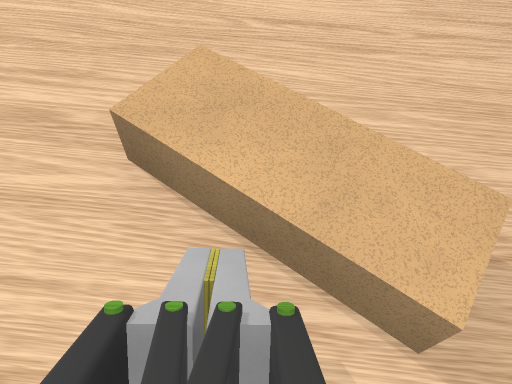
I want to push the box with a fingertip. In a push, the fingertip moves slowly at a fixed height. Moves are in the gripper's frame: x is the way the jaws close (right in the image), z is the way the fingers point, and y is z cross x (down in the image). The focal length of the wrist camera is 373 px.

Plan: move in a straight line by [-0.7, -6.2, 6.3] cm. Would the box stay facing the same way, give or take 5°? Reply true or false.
false

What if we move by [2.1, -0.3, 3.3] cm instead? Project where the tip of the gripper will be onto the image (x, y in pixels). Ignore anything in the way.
[264, 244]
